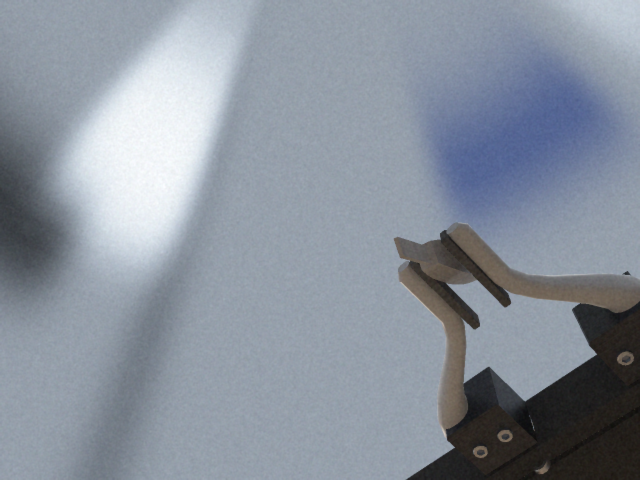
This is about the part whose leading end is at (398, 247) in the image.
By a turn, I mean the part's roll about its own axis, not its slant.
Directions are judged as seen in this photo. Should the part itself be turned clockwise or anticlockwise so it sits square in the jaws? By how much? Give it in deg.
Anticlockwise, 14°
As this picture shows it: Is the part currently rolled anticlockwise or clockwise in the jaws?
Clockwise
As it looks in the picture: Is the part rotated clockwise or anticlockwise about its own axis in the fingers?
Clockwise
